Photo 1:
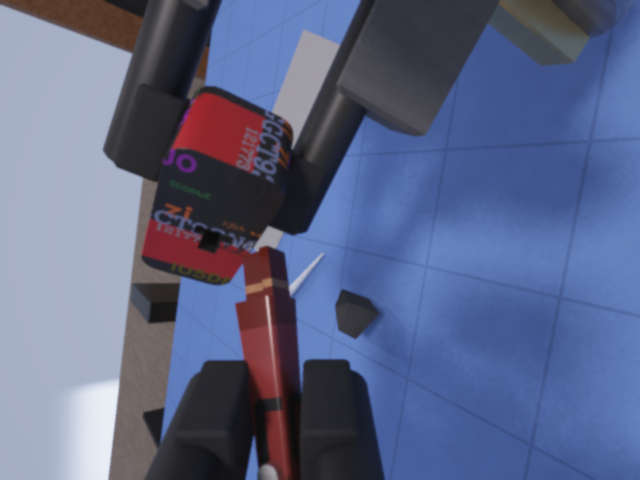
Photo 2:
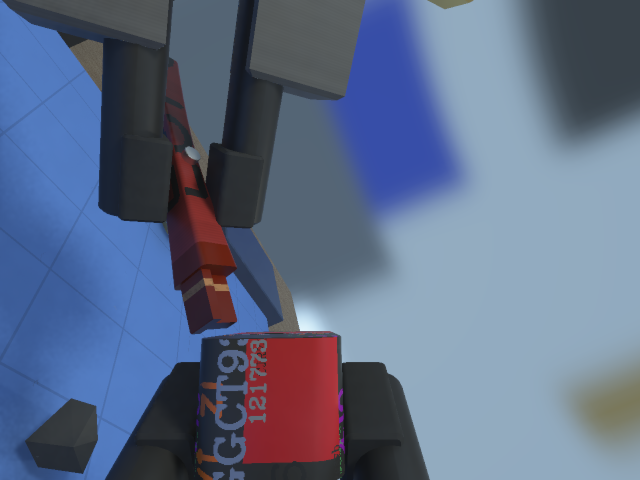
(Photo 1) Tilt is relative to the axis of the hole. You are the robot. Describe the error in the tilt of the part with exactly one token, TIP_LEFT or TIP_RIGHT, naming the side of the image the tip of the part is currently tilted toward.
TIP_LEFT

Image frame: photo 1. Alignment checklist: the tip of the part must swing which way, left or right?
right

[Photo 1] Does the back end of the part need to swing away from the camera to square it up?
No

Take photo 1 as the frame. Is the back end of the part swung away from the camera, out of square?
Yes

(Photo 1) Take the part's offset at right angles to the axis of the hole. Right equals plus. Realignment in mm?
-9.2 mm

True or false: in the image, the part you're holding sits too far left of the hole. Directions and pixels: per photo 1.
False

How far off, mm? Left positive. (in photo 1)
-9.2 mm
